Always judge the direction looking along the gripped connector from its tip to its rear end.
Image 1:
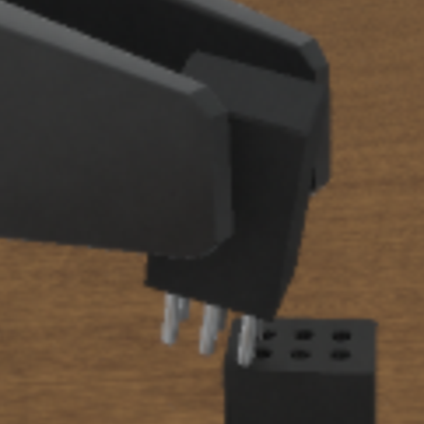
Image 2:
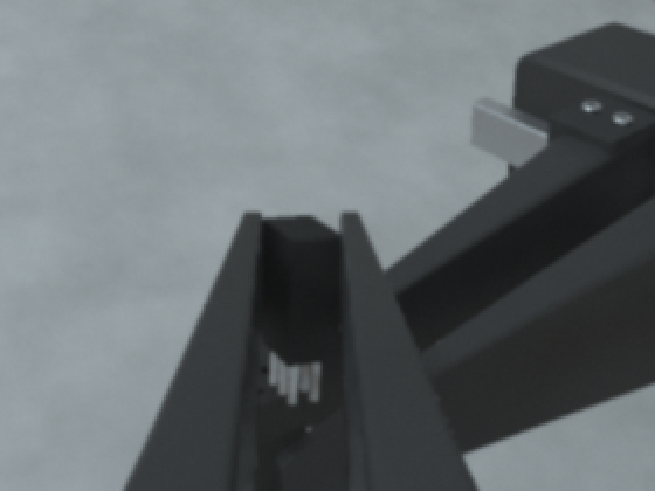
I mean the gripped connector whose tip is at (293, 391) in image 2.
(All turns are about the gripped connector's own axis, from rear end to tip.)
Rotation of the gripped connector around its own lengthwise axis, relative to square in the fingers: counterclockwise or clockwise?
clockwise

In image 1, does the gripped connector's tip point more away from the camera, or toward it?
away

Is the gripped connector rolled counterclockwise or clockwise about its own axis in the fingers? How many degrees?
clockwise, 24°
